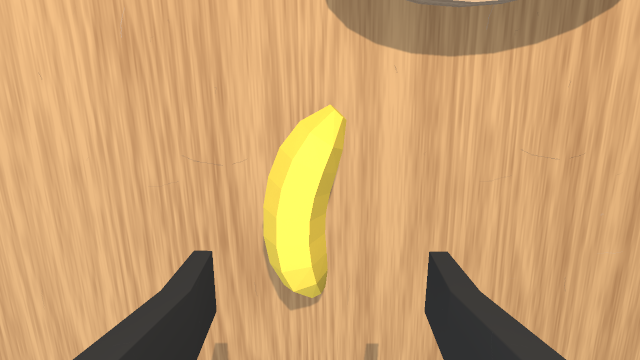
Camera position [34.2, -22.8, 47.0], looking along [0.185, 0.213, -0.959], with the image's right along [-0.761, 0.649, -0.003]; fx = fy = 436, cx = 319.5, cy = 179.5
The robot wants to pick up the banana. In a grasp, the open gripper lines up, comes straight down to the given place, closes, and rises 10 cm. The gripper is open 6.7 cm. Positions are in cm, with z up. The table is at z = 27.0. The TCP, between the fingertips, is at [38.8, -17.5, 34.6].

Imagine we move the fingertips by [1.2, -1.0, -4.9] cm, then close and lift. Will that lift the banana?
No.

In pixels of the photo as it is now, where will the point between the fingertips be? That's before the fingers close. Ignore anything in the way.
[284, 224]

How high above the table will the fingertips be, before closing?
2.8 cm
